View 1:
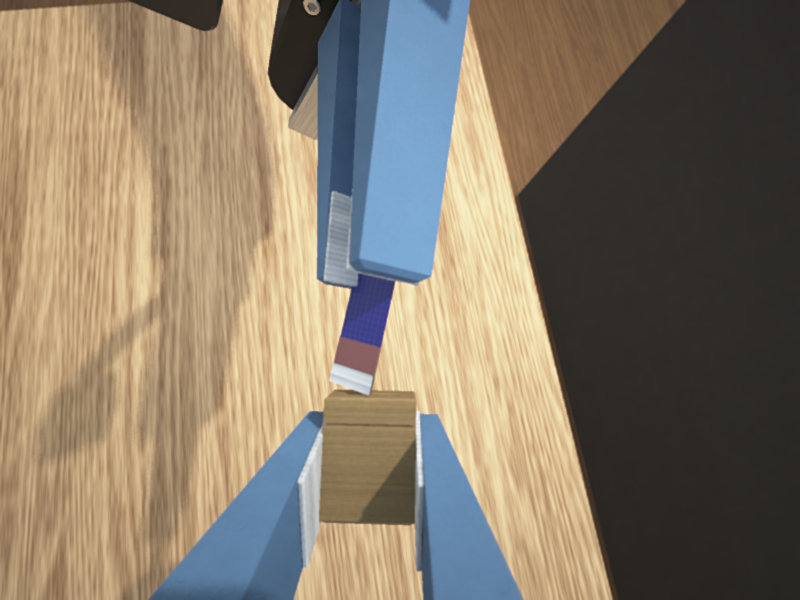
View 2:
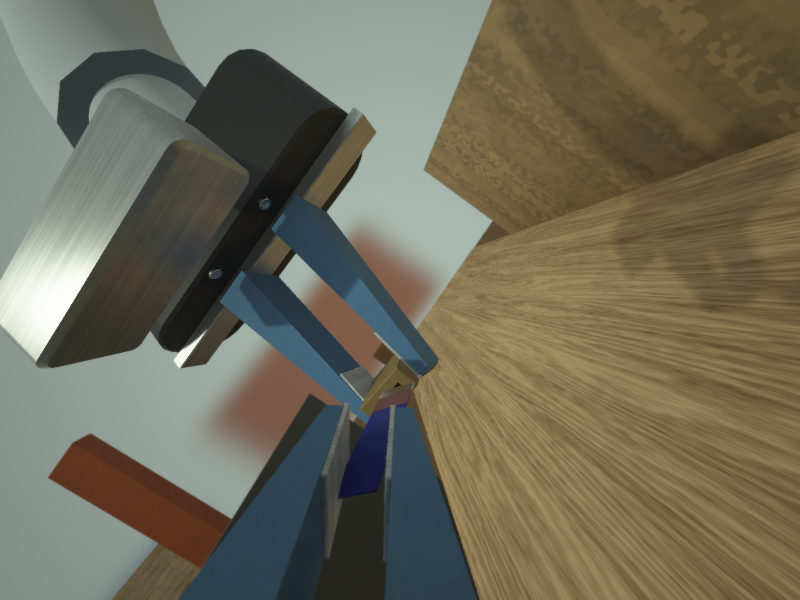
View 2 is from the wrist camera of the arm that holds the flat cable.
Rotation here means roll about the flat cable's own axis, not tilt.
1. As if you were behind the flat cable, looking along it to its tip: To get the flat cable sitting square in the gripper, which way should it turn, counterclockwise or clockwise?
clockwise
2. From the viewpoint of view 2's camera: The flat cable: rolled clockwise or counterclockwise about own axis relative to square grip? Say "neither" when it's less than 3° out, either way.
counterclockwise
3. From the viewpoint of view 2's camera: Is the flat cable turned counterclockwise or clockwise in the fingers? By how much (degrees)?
27.6° counterclockwise
